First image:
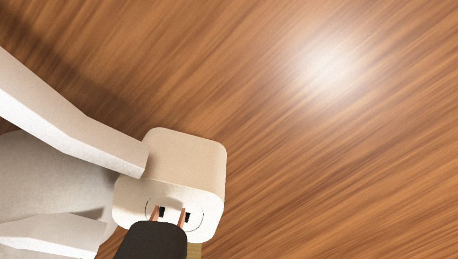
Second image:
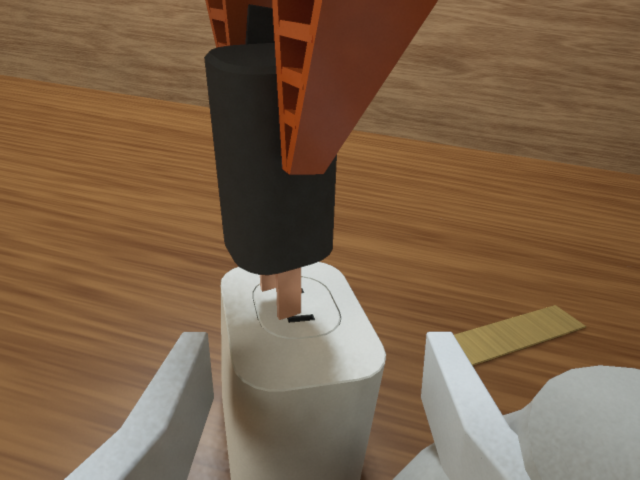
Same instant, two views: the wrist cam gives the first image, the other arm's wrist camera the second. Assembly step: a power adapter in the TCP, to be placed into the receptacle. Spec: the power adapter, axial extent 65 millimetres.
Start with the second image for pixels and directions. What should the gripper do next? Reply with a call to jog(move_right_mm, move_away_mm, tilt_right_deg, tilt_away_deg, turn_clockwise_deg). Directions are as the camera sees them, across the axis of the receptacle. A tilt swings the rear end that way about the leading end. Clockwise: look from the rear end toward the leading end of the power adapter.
jog(4.4, 3.0, 4, 4, 11)
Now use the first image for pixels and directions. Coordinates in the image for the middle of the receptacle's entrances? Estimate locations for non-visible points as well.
(174,214)
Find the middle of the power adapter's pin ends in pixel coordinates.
(170,211)
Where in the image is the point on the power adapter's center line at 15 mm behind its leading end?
(161,236)
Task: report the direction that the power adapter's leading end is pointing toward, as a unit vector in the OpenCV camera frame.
[0.04, -0.39, 0.92]
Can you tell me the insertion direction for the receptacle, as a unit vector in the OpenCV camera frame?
[0.02, -0.48, 0.88]
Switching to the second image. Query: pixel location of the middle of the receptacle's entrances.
(295,304)
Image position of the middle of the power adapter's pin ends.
(280,301)
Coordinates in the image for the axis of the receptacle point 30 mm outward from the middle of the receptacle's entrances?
(304,208)
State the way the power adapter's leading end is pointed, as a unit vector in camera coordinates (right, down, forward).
[-0.02, 0.84, 0.53]
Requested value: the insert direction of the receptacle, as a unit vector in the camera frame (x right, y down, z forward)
[-0.10, 0.88, 0.47]
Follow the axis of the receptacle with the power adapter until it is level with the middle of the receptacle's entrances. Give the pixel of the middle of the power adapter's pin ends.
(279,309)
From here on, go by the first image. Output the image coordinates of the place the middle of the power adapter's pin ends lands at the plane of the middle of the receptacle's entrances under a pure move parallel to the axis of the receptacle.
(172,207)
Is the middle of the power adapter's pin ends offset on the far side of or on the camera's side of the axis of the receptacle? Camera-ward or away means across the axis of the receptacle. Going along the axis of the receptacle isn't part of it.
Camera's side
